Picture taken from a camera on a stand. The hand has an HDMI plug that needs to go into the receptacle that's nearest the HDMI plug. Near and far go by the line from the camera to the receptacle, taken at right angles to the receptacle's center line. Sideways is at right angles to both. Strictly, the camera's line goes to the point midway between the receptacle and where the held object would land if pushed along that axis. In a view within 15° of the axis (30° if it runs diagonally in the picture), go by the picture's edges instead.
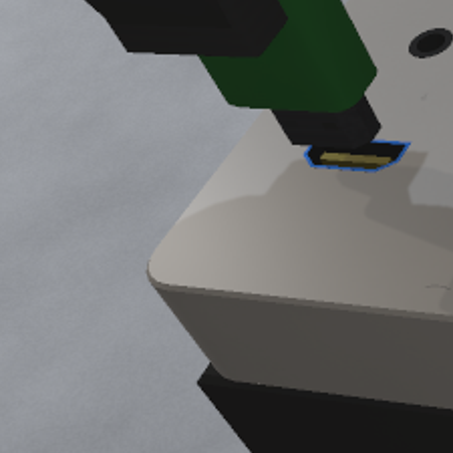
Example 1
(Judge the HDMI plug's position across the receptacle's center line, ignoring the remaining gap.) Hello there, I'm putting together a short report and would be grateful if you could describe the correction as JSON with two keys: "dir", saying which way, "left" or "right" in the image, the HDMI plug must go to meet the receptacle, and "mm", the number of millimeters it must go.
{"dir": "right", "mm": 1}
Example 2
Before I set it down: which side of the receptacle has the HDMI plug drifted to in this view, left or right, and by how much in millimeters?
Left, 1 millimeter
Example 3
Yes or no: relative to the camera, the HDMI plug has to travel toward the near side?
No
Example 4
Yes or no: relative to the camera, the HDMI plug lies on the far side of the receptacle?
No
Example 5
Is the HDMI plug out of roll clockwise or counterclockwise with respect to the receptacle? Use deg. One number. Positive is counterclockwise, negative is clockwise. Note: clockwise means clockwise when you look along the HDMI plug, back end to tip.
1
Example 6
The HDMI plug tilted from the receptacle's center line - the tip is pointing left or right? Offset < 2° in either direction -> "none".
none
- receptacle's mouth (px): x=353, y=154
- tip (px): x=331, y=136
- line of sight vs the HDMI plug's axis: 55°
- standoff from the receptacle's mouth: 5 mm
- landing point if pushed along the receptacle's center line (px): x=347, y=164
